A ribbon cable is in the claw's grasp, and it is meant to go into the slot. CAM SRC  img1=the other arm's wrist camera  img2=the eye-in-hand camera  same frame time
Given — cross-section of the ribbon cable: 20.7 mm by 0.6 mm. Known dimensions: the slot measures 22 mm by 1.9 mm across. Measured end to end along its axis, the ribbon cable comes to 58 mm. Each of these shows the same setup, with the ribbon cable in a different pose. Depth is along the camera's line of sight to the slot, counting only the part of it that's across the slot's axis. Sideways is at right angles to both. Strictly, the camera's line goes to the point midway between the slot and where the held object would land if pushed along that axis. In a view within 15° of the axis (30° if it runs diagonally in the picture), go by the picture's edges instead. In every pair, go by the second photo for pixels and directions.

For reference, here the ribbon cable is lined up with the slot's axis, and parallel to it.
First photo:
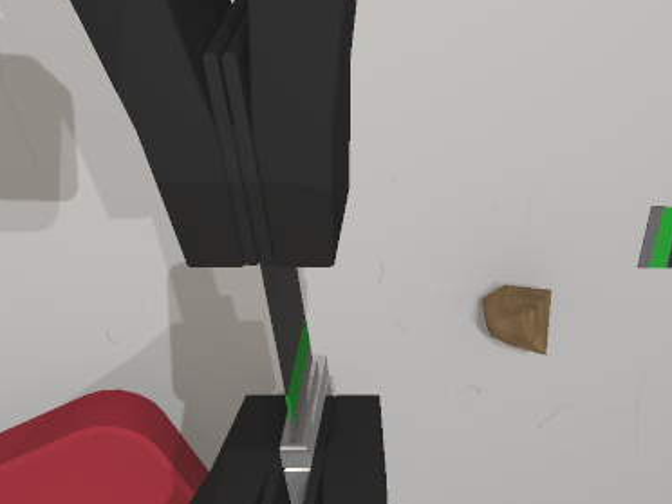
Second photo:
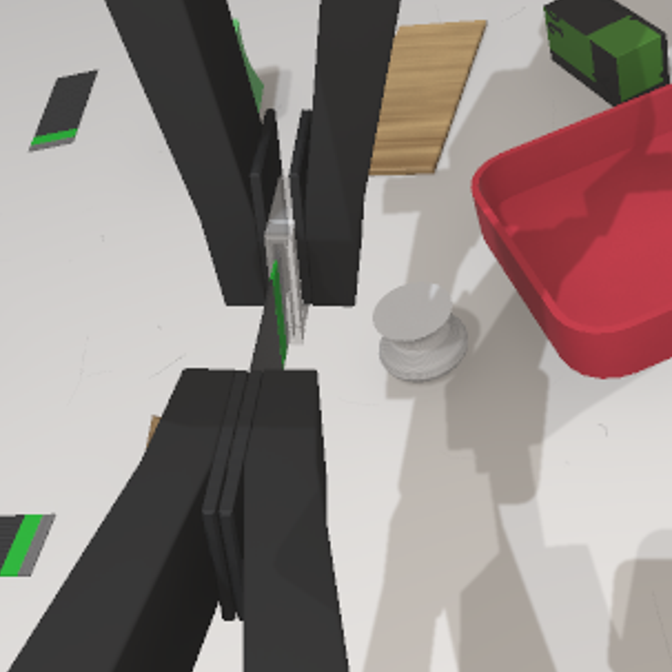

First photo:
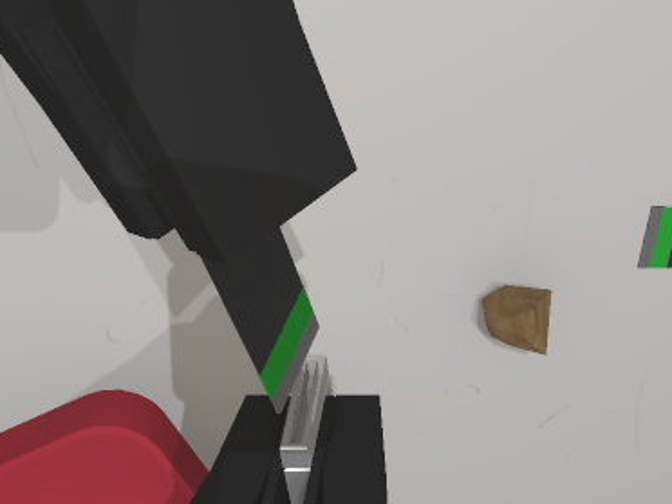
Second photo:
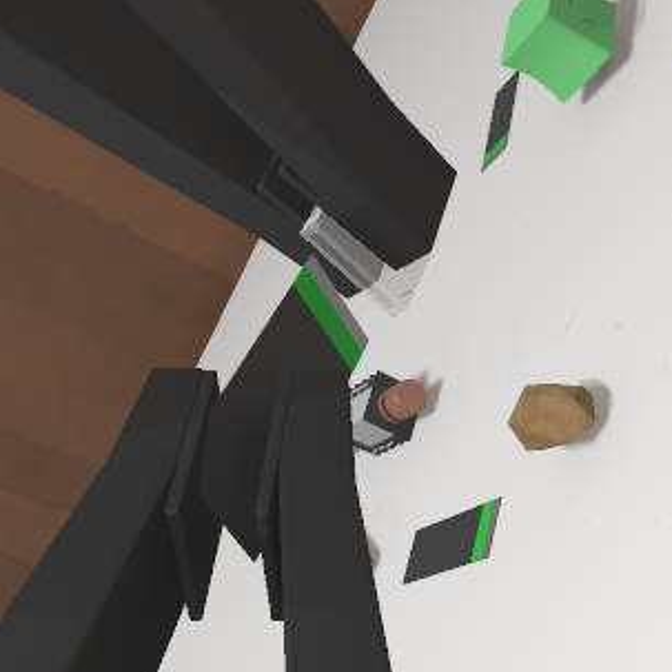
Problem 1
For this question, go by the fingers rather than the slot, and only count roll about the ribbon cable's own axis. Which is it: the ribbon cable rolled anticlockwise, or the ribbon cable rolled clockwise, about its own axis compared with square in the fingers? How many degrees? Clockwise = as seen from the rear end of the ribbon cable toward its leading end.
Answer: Anticlockwise, 29°
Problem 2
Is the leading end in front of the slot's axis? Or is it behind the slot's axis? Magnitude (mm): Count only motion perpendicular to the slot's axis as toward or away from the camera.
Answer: Behind, 0.1 mm
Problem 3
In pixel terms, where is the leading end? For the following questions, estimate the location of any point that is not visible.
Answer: (340, 298)

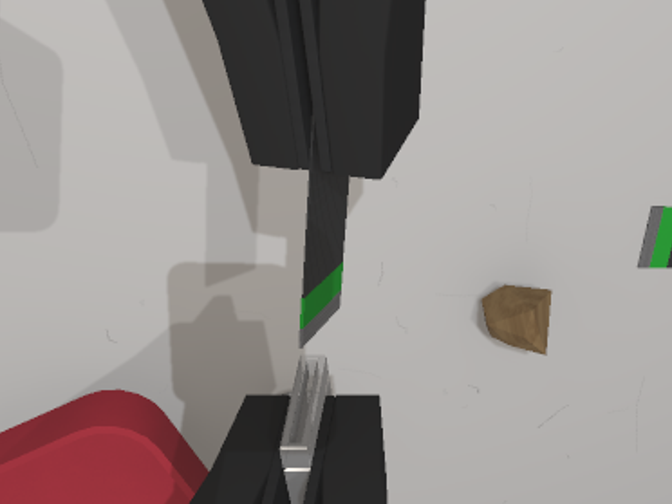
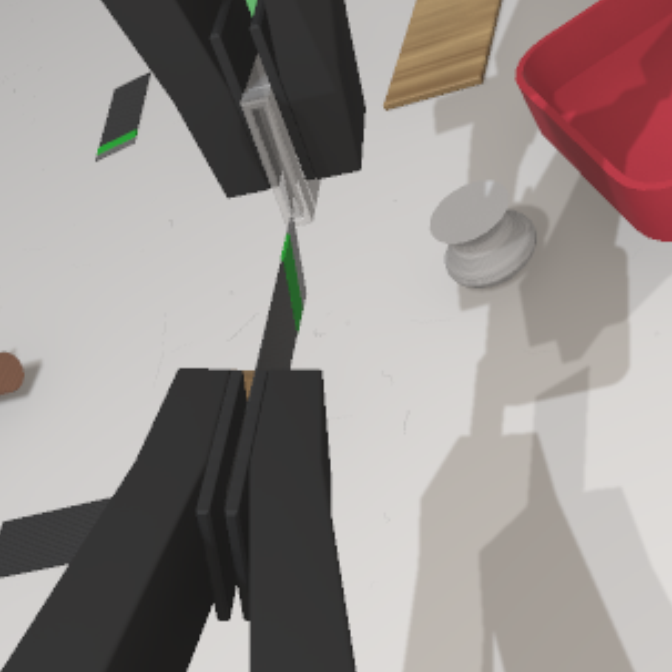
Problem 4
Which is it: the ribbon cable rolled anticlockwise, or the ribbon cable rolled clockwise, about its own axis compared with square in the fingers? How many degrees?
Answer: Anticlockwise, 1°
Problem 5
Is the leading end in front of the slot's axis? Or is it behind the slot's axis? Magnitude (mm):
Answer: Behind, 15.5 mm
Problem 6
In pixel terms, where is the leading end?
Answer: (298, 256)

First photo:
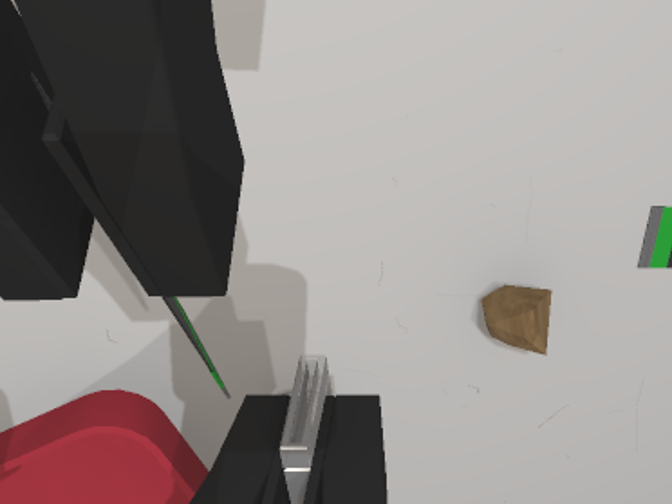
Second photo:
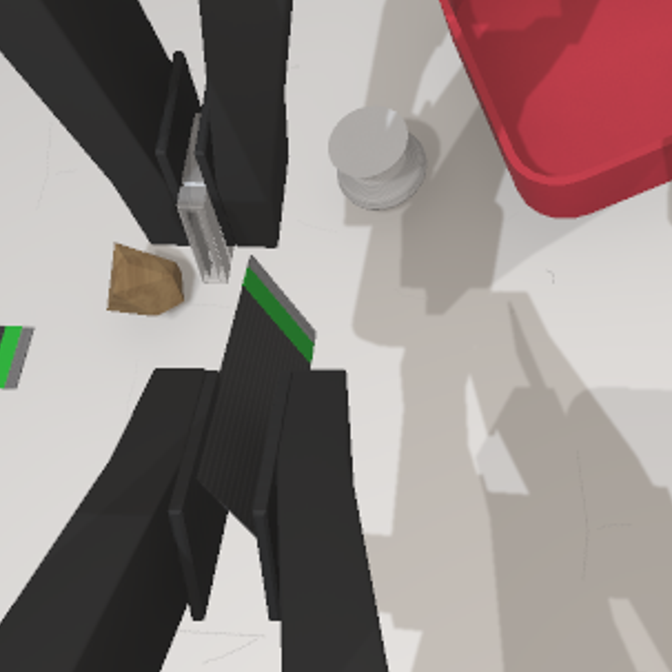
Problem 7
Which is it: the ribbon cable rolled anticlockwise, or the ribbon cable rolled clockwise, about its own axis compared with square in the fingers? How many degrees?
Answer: Anticlockwise, 31°
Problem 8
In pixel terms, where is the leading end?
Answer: (284, 295)
